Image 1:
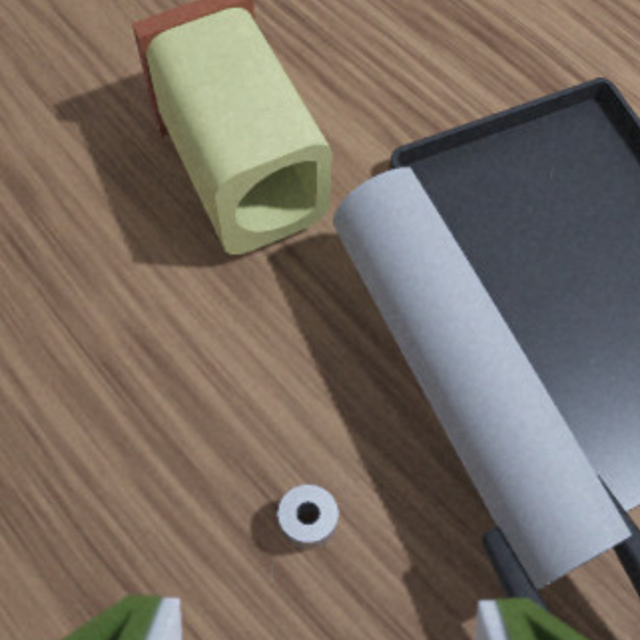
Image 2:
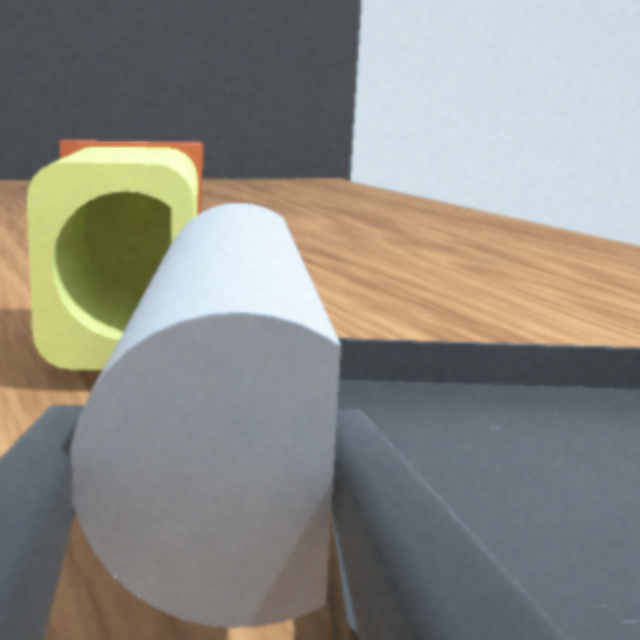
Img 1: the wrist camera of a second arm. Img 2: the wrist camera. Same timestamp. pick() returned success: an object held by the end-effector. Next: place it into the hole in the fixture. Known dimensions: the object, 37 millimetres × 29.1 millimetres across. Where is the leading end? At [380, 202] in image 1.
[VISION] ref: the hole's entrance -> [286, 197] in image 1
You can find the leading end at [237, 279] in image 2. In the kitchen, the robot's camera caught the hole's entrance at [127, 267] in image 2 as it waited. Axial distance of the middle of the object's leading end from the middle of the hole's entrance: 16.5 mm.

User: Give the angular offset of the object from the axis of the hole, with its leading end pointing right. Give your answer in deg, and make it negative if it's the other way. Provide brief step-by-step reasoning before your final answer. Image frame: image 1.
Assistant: Leading end at [380, 202]
50 mm back along its center line: [448, 318]
If it were straight, that would be at [451, 319]
The difference has a component of 2.8 px left
At about 3.04 px/mm, that's 2.8 / 3.04 = 0.9 mm
Its back end leans asin(0.9 / 50) = 1° that way, so its leading end points right
Answer: 1
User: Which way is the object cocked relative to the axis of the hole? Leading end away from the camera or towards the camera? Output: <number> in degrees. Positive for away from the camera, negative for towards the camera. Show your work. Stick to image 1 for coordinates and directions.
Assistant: If it were straight, the object would be seen about 64° from end-on
It's seen about 62° from end-on
Its back end leans 64 - 62 = 2° towards the camera, so its leading end points away from the camera
Answer: 2
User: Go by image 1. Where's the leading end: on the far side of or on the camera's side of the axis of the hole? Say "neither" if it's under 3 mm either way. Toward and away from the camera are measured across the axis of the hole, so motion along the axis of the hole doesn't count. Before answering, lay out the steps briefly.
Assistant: Leading end at [380, 202], hole at [286, 197]
Gap along the axis ≈ 16.5 mm
Pushed straight in, it lands at [359, 167]
Its miss has a component of 10.2 px away from the camera
Scale that way ≈ 1.34 px/mm
Offset = 10.2 / 1.34 = 7.6 mm
Answer: far side
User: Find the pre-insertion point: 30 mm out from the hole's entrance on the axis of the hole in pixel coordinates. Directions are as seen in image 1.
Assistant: [324, 265]
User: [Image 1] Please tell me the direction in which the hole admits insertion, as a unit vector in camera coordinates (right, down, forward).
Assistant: [-0.44, -0.75, 0.49]
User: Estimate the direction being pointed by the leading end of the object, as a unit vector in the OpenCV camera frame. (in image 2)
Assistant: [0.02, -0.30, 0.95]
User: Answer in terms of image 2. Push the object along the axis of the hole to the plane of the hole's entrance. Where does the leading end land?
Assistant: [236, 268]
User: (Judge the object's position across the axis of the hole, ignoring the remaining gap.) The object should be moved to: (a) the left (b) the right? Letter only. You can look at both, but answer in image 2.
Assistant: a
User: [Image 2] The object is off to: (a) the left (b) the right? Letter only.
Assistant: b
